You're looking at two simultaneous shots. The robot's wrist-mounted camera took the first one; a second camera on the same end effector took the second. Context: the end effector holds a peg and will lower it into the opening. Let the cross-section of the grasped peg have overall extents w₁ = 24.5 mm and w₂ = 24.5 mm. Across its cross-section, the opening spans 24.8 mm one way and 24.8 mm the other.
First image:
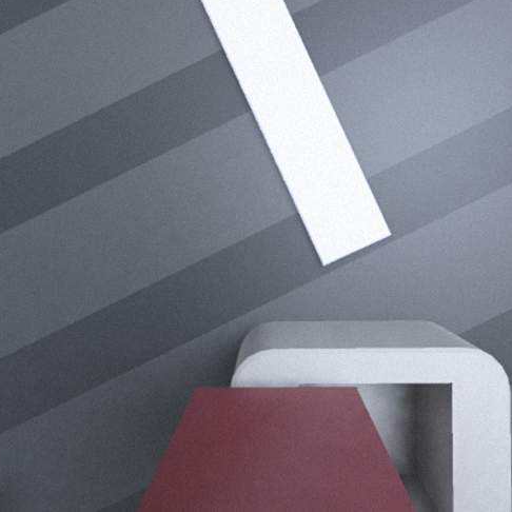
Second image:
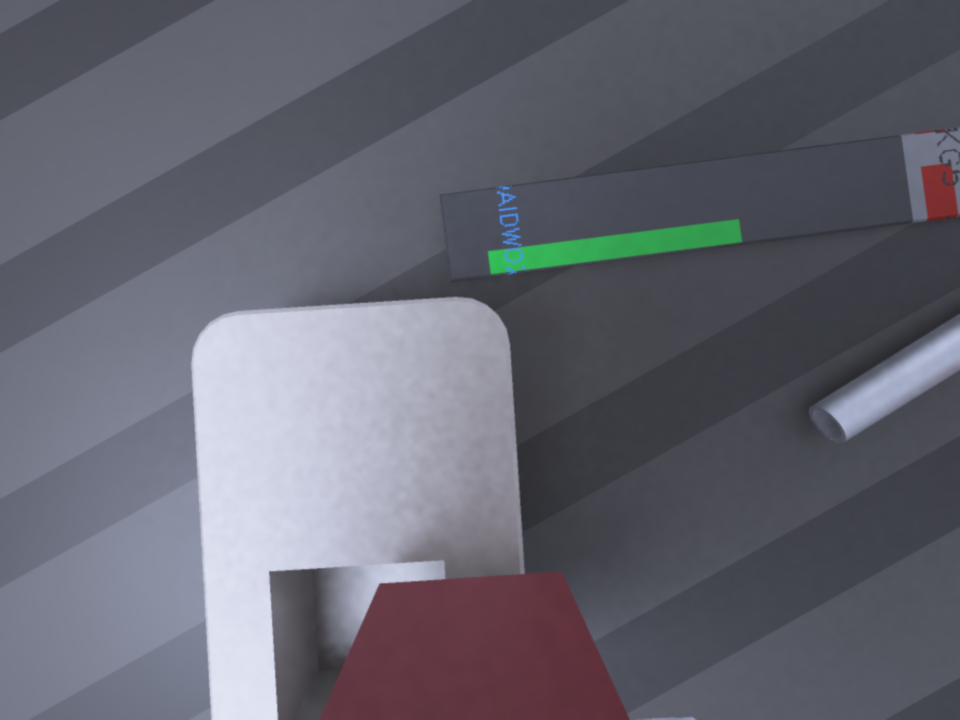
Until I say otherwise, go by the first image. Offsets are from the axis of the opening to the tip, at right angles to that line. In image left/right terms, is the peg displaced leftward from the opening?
Yes
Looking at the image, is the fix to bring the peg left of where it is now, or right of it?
The fix is to bring it right.
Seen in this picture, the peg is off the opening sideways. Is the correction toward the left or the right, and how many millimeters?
Toward the right, 15.4 mm
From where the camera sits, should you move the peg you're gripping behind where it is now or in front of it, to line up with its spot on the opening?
Behind
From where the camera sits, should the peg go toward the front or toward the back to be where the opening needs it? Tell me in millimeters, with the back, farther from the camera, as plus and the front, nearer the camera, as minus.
+4.6 mm
